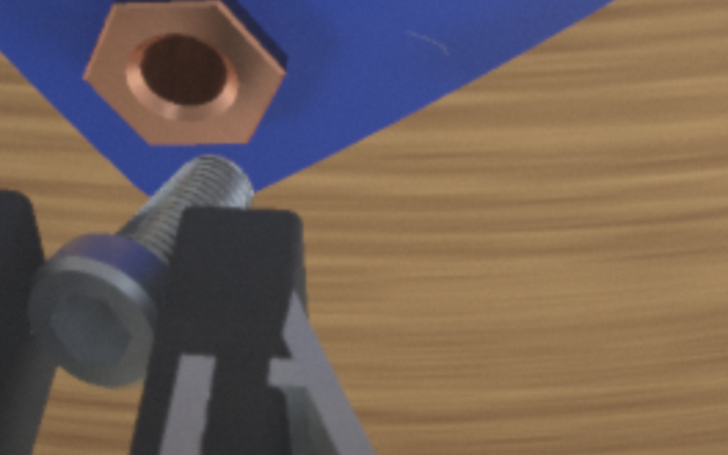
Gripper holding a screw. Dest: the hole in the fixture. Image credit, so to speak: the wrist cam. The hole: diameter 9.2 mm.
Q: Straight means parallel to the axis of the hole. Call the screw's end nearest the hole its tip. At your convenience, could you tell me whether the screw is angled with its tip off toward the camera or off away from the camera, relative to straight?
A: Away
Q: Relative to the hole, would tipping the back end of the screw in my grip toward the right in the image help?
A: Yes
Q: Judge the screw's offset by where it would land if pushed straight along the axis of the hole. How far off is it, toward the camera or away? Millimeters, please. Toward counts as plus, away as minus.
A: -5.9 mm
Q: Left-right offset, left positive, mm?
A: -5.8 mm
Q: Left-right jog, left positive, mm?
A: 5.8 mm
